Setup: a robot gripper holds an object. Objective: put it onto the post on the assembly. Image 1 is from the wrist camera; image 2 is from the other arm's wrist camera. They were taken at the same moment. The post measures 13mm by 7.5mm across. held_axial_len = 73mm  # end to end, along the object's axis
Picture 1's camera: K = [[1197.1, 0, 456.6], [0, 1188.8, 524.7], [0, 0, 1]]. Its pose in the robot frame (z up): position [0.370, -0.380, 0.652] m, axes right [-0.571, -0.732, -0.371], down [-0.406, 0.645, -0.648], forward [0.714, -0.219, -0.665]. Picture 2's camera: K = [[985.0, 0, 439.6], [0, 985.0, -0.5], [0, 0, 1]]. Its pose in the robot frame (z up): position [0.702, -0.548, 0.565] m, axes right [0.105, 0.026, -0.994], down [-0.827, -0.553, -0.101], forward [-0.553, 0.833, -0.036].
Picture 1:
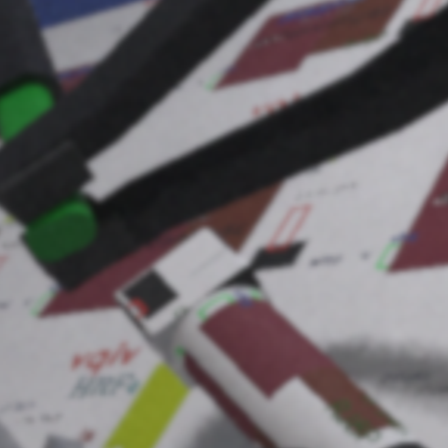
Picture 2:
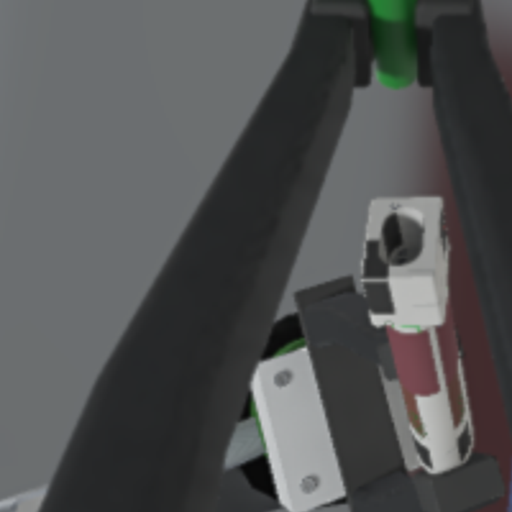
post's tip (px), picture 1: [62, 236]
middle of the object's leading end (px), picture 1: [178, 288]
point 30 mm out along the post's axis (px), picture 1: [86, 317]
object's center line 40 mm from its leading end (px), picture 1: [300, 409]
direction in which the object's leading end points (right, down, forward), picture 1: [-0.59, -0.57, 0.57]
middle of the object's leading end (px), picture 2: [402, 236]
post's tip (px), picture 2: [397, 58]
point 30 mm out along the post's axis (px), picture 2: [402, 147]
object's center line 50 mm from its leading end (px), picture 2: [432, 382]
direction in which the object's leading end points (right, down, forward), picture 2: [-0.11, -0.79, -0.60]
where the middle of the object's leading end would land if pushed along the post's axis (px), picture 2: [395, 140]
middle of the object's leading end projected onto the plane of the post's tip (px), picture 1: [141, 197]
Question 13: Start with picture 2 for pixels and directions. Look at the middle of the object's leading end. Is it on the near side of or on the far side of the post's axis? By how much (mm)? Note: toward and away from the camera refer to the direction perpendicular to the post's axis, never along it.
near side, 16.5 mm
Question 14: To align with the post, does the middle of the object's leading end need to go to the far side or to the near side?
far side
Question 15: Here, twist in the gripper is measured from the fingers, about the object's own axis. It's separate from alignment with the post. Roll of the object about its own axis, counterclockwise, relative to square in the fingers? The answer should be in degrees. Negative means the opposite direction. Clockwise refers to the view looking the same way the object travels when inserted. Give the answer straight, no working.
20
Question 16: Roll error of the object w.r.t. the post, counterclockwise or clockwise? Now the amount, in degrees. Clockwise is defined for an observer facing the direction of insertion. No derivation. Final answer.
counterclockwise, 2°
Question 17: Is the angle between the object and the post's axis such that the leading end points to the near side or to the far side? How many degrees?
far side, 14°
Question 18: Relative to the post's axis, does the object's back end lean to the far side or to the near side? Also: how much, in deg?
near side, 14°
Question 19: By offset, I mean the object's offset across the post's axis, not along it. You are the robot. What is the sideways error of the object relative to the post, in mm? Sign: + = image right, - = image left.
-1.1 mm
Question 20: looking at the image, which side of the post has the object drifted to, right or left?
left
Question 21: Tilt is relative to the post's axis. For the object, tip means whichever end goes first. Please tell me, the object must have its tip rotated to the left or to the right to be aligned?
To the right.
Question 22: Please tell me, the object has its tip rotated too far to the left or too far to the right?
Too far to the left.
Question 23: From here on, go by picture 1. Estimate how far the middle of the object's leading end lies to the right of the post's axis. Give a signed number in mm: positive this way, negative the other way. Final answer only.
16.3
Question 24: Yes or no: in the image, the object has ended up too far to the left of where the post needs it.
No
